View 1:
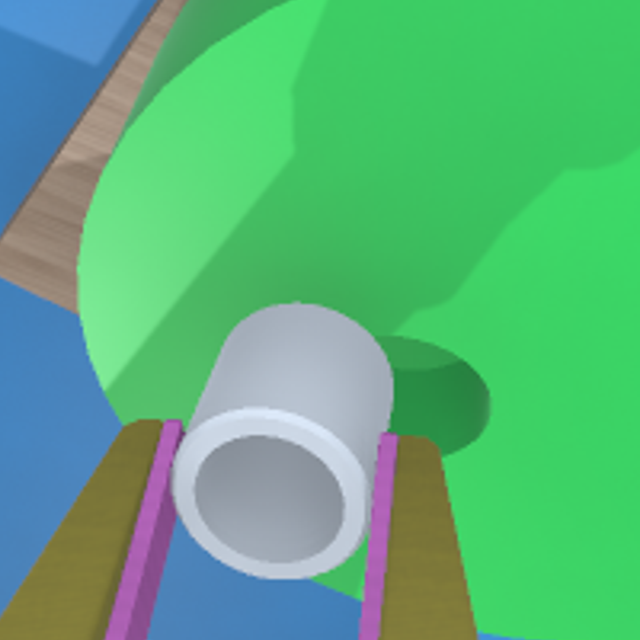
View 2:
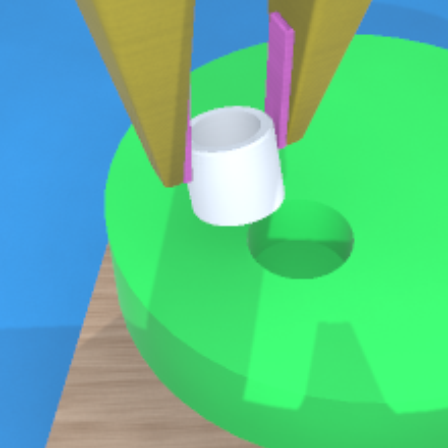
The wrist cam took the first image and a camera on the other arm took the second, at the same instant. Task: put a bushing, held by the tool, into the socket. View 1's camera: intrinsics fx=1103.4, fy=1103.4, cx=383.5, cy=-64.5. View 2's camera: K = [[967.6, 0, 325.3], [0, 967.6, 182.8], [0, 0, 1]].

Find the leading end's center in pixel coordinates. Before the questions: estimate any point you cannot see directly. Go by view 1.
[305, 381]

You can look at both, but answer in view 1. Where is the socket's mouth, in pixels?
[394, 401]

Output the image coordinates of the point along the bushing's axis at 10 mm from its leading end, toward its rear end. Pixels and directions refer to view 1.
[285, 444]

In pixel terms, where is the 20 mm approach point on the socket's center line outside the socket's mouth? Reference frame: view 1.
[377, 565]

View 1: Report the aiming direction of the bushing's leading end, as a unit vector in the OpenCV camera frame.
[0.13, -0.27, 0.95]

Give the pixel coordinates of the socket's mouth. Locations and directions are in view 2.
[300, 237]

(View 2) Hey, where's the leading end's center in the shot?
[238, 198]

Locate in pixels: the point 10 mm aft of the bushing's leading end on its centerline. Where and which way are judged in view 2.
[231, 159]

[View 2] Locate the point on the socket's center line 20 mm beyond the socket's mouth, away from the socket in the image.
[303, 172]

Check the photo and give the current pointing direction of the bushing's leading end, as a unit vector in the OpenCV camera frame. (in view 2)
[0.11, 0.84, 0.54]

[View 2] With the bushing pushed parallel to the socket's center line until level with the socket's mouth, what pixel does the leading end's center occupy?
[239, 219]

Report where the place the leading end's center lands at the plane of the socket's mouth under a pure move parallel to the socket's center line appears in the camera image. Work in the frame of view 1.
[314, 333]

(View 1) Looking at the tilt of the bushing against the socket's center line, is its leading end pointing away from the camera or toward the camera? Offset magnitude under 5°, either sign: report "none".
Away

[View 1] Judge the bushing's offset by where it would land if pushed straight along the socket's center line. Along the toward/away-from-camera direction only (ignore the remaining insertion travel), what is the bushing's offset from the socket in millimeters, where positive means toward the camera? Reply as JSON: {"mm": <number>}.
{"mm": 9.8}

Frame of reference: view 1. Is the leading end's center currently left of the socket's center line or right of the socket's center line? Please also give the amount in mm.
Left, 10.7 mm

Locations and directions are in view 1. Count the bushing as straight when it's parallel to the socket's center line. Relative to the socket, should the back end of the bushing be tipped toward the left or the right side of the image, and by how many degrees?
Toward the right side, 4 degrees

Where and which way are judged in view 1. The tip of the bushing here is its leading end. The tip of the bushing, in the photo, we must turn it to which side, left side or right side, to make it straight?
left
